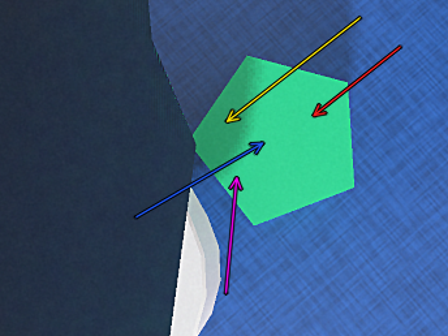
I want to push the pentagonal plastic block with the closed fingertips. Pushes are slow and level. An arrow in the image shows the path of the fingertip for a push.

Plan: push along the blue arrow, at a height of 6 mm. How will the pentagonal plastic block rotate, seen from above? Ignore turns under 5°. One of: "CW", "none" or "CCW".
CW

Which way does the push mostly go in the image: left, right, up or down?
right
